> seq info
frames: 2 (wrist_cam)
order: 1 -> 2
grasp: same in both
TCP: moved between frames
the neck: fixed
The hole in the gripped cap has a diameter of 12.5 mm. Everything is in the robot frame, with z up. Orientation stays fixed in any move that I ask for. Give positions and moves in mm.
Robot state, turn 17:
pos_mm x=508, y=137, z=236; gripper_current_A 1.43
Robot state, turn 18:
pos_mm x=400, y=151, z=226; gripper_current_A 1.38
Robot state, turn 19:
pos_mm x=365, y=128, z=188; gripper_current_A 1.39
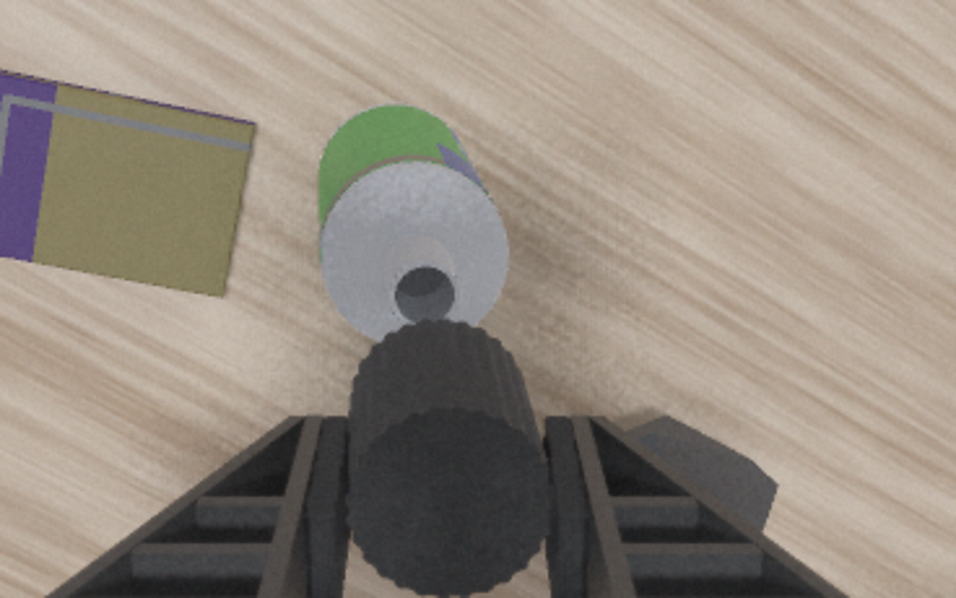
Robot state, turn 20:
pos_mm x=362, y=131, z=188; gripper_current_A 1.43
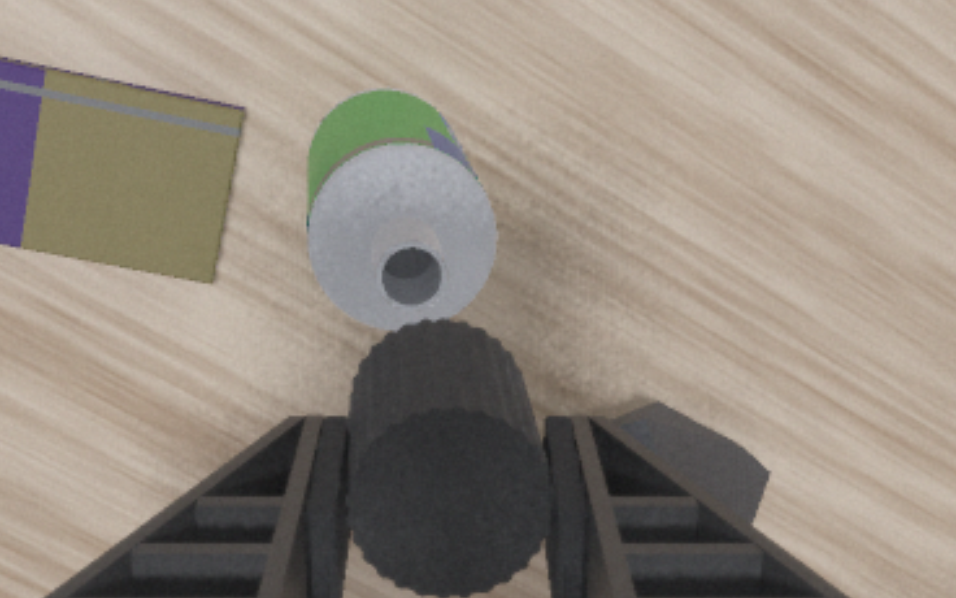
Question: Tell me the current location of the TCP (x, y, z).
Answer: x=362, y=131, z=188
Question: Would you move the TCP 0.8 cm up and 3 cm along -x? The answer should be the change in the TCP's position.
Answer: x=-30, y=0, z=8
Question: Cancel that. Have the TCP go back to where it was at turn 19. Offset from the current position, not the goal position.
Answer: x=3, y=-3, z=0
